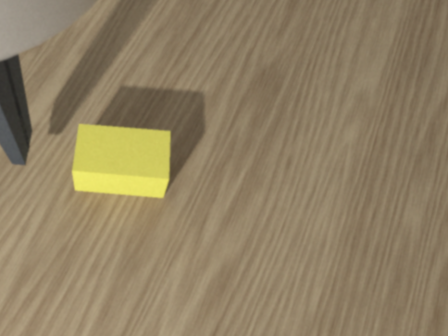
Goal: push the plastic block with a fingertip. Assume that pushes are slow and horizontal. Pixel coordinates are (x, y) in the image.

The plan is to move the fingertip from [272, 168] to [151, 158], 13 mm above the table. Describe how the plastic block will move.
It slides along with almost no turn.
